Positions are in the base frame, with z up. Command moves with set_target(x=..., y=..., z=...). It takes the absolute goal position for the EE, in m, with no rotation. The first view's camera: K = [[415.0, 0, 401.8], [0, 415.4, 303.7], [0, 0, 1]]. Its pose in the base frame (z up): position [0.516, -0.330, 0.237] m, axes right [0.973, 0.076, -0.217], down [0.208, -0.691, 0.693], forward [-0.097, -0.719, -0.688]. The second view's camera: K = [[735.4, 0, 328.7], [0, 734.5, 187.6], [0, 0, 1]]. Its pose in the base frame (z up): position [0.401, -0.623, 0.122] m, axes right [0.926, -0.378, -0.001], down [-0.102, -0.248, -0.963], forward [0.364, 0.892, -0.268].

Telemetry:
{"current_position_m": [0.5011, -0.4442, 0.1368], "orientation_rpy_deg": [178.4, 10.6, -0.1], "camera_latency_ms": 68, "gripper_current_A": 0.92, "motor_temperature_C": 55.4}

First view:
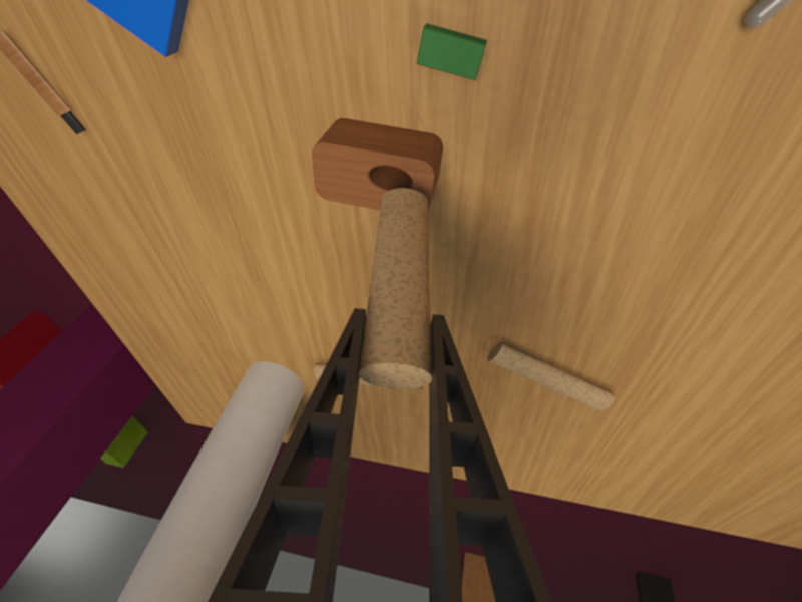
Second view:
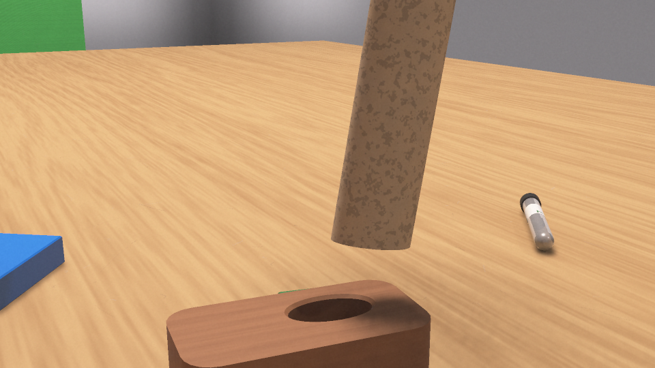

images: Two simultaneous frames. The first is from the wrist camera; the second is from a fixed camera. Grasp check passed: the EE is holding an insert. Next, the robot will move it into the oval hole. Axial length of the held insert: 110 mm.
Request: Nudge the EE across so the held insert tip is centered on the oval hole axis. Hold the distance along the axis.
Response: set_target(x=0.4889, y=-0.4441, z=0.1368)

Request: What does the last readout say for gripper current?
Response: 0.92 A

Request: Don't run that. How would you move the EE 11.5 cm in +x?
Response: set_target(x=0.6161, y=-0.4442, z=0.1368)
